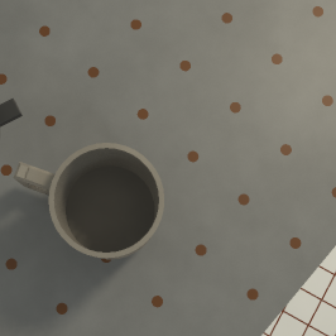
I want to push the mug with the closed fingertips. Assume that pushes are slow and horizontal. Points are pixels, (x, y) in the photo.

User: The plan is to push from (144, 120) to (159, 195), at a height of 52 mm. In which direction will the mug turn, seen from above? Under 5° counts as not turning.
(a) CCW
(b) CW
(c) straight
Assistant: b

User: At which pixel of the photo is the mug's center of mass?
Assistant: (100, 203)

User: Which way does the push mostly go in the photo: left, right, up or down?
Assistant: down
